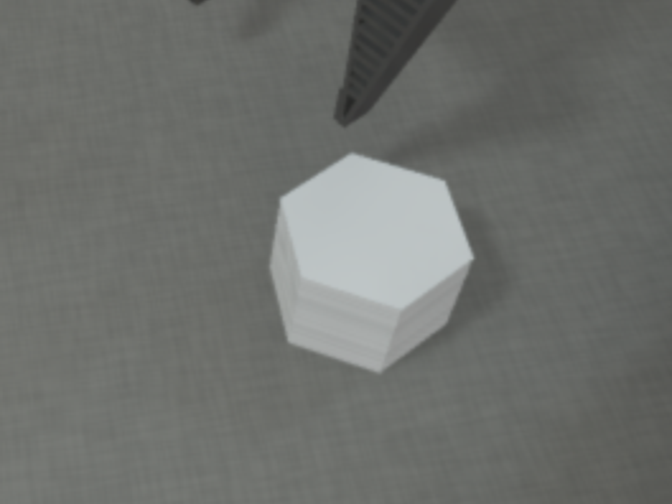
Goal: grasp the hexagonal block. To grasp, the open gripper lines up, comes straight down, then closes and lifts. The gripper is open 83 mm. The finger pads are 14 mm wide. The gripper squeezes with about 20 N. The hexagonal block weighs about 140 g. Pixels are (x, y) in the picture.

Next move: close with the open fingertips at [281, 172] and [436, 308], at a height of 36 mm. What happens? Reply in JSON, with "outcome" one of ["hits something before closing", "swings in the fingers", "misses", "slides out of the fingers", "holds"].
{"outcome": "holds"}
